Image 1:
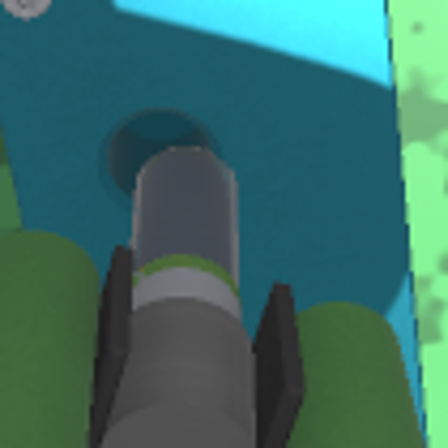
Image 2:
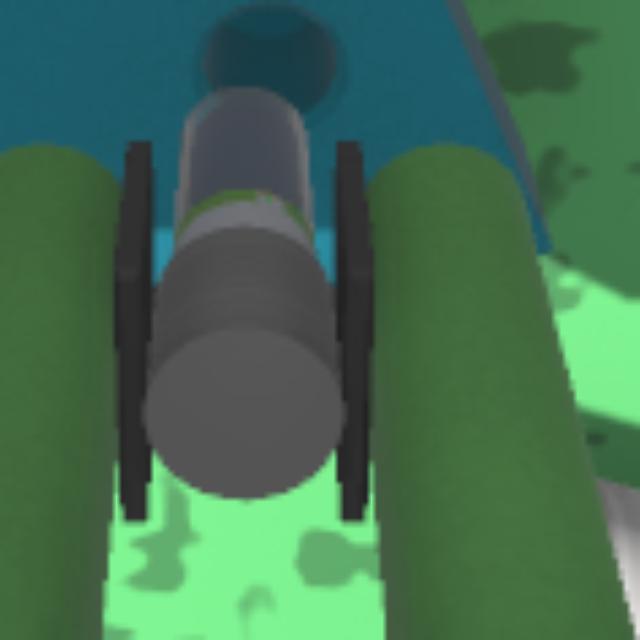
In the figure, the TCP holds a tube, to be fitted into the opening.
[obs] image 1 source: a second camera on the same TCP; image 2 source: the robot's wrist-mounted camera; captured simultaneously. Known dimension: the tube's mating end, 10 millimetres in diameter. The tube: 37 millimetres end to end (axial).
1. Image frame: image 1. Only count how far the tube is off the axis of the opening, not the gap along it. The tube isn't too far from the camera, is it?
No, it isn't.
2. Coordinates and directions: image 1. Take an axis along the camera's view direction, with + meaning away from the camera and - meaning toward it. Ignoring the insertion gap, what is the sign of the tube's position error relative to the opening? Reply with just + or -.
-
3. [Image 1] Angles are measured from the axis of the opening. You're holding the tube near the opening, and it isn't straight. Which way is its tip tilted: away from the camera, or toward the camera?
toward
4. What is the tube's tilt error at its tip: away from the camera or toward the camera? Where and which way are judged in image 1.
The tip is off by 5.4° toward the camera.
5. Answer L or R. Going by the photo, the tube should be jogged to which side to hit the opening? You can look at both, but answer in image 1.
L
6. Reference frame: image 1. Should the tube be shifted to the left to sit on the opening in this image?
Yes
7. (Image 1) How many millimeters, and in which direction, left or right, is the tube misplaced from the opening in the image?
3 mm, right
